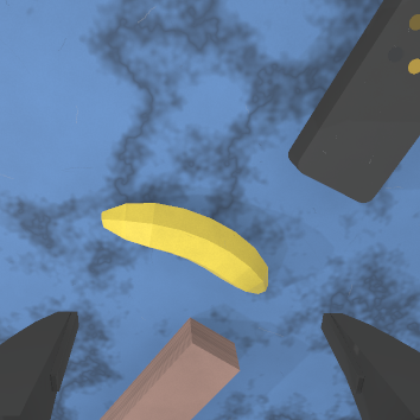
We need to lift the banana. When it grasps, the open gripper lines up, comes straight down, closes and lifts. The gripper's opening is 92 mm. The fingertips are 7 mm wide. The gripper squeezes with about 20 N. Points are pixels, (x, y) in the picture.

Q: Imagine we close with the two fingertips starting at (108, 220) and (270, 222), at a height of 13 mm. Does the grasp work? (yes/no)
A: no
